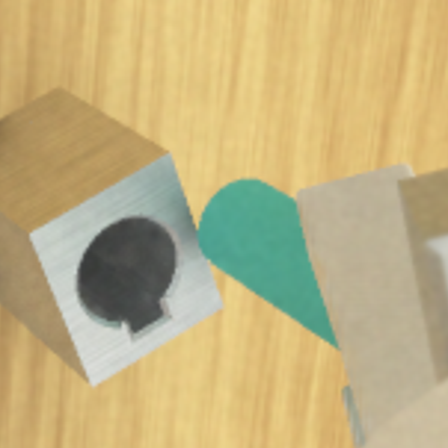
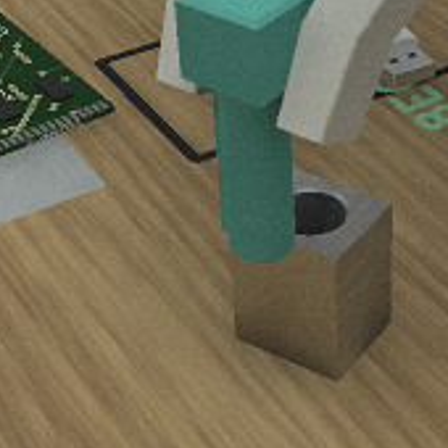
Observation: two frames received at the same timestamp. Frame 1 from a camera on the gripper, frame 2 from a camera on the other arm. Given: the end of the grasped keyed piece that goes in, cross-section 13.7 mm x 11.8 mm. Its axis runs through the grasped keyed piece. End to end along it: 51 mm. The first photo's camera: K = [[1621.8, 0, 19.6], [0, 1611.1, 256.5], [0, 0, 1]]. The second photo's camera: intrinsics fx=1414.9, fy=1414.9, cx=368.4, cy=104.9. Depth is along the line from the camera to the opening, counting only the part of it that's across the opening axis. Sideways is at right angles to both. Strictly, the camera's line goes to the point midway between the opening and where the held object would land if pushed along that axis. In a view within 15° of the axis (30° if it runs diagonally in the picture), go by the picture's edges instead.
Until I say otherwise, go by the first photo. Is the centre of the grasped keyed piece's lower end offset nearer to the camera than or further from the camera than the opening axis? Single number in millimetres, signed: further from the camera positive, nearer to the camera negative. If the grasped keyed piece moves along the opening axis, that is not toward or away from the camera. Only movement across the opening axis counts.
+8

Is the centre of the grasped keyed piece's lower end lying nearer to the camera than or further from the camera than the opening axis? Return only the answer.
Further

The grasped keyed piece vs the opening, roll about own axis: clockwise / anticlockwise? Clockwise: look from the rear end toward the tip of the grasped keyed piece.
Clockwise

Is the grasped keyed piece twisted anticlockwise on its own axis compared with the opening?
No

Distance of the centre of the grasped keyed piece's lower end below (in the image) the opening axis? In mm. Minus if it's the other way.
-12
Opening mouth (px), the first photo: [130, 272]
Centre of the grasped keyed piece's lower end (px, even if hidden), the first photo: [236, 222]
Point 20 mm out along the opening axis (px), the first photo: [219, 338]
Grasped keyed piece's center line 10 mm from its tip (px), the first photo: [283, 251]
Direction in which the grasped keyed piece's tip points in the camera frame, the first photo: [-0.43, -0.36, 0.83]
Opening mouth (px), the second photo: [310, 210]
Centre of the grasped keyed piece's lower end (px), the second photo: [262, 245]
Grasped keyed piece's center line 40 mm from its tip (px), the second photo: [251, 49]
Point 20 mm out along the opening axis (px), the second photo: [307, 119]
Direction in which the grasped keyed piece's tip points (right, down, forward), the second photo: [0.00, 0.84, 0.54]
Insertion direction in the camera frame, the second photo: [0.00, 0.84, 0.54]
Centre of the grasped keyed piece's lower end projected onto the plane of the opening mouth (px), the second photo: [262, 251]
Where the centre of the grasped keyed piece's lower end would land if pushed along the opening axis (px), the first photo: [230, 218]
